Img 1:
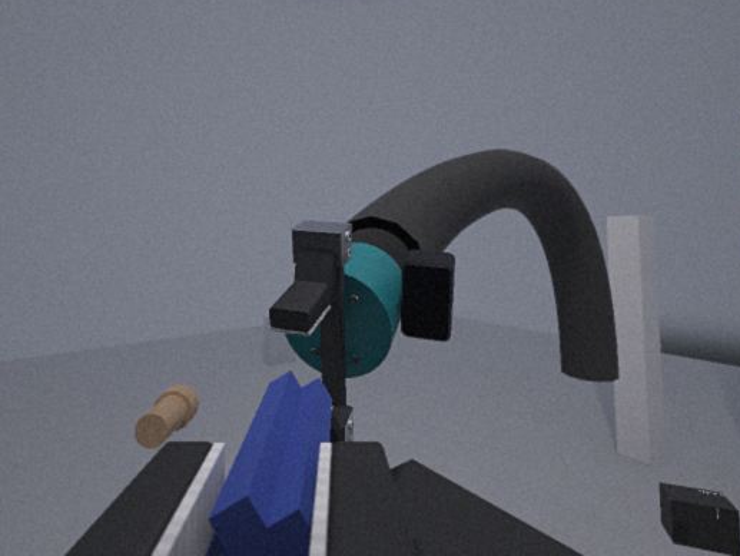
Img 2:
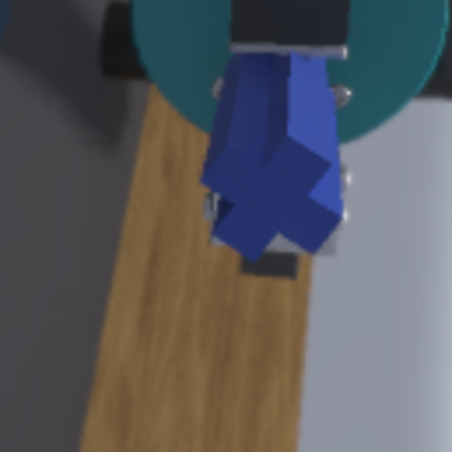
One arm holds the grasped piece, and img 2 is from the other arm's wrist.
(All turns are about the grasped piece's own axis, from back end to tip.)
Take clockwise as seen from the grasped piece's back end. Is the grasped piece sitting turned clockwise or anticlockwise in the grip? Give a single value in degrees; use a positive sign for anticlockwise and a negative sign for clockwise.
31

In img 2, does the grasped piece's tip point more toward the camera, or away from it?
Toward

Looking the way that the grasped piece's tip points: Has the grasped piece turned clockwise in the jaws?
No

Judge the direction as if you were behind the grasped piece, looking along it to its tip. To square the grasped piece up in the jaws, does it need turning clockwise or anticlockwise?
Clockwise

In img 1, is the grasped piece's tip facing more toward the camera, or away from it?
Away

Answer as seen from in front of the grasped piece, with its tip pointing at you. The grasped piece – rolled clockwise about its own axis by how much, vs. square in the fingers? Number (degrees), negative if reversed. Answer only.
31
